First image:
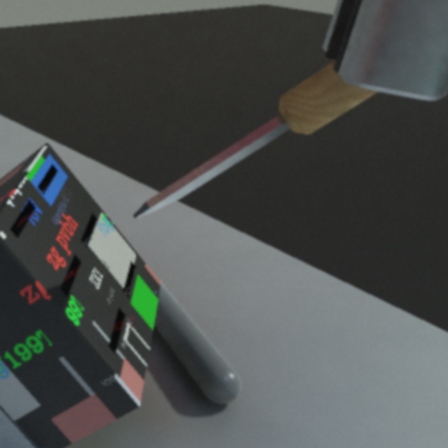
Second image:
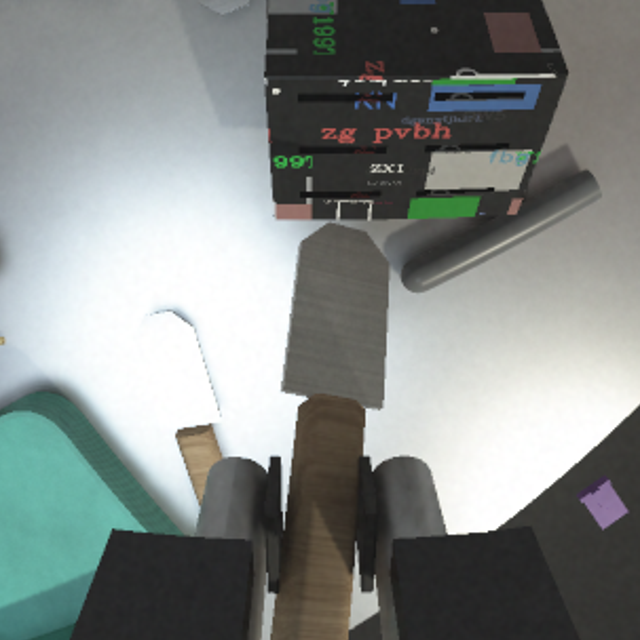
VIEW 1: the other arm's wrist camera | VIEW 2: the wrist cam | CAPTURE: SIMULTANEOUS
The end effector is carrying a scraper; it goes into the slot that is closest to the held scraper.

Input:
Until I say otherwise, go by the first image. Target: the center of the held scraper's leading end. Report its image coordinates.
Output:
(140, 214)
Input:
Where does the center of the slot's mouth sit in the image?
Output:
(71, 274)
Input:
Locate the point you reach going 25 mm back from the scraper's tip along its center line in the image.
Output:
(215, 166)
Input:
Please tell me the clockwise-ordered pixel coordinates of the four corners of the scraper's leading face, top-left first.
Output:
(132, 215), (146, 210), (148, 214), (134, 218)
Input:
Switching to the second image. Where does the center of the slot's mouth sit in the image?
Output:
(342, 150)
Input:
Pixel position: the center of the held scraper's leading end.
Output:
(346, 227)
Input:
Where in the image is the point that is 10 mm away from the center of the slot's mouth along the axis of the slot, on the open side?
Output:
(344, 178)
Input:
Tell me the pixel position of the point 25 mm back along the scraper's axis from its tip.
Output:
(339, 315)
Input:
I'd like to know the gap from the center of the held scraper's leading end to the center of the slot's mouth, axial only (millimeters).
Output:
28
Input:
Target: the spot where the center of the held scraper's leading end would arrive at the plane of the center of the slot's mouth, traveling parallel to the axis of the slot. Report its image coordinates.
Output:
(343, 143)
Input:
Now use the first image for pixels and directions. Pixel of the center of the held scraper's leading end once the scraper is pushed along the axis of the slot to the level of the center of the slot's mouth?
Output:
(64, 266)
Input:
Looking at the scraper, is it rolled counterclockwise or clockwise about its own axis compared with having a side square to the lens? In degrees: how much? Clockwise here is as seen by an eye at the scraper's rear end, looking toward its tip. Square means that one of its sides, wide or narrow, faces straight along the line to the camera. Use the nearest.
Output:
5° clockwise
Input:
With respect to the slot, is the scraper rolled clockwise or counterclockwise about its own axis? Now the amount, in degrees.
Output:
20° clockwise
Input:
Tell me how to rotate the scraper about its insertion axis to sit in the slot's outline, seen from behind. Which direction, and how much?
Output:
Counterclockwise, 20 degrees
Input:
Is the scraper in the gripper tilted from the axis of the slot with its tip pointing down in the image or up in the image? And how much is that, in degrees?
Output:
1° up
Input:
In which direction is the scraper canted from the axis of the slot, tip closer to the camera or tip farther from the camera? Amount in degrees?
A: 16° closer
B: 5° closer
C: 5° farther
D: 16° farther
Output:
C
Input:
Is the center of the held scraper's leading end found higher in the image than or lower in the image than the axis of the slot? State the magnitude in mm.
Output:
3 mm higher
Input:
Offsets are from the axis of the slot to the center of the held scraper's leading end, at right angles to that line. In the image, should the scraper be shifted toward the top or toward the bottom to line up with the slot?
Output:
Toward the bottom
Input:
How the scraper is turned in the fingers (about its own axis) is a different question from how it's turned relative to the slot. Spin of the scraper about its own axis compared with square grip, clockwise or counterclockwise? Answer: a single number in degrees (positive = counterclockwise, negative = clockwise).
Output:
-20
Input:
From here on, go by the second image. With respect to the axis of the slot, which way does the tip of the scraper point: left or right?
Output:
right
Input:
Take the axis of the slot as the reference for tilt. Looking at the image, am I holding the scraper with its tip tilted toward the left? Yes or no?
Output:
No
